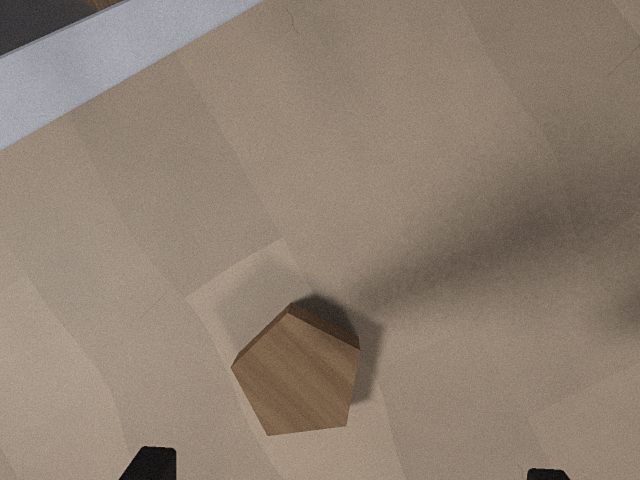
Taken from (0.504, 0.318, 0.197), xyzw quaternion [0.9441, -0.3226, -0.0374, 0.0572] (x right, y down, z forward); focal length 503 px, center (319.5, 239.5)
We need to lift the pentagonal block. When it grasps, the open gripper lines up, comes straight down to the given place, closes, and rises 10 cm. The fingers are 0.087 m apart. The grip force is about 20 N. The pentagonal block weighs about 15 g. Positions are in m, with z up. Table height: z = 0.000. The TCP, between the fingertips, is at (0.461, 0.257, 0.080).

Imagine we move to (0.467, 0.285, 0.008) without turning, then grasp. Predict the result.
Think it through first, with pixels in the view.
Open fingertips: (201, 296) and (426, 307)
Their height above the table: 0.008 m
Way in: clear.
The fingers overlap it by 0.008 m from their tips.
They only catch its edge, so the first finger pushes it aside.
Answer: A finger catches its edge, and pushes it aside.

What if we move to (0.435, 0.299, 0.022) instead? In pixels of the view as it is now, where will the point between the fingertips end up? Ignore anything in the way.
(216, 334)

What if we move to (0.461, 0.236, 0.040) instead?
(384, 451)

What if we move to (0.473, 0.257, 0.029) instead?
(374, 370)
